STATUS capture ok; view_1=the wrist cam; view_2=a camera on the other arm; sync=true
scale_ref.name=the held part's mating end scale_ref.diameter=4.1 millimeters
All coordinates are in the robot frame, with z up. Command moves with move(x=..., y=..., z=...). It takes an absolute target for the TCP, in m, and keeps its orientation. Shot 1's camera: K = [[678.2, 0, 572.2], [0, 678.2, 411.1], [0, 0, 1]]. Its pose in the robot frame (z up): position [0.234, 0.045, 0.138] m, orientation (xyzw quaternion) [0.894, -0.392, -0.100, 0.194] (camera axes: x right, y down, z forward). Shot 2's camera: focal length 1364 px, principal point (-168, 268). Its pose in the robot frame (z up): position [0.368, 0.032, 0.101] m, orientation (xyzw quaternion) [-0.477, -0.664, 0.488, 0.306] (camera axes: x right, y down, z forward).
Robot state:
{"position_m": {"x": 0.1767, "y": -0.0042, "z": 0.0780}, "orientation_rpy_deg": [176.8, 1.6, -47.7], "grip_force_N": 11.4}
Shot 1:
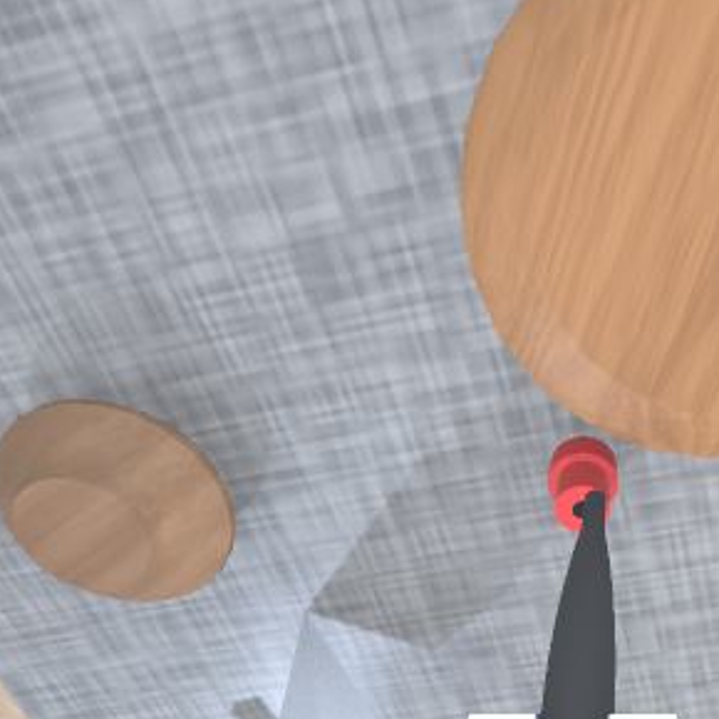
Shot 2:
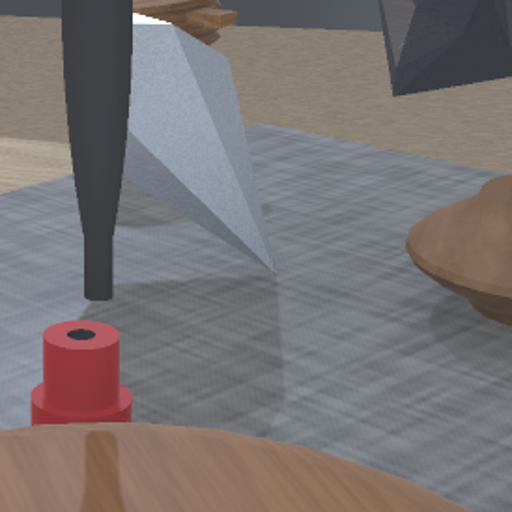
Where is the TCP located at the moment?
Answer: {"x": 0.1767, "y": -0.0042, "z": 0.0780}

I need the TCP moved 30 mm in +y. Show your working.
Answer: Now at {"x": 0.1767, "y": -0.0042, "z": 0.0780}
Move by {"x": 0.0000, "y": 0.0300, "z": 0.0000}
x: 0.1767 + 0.0000 = 0.1767
y: -0.0042 + 0.0300 = 0.0258
z: 0.0780 + 0.0000 = 0.0780
Answer: move(x=0.1767, y=0.0258, z=0.0780)
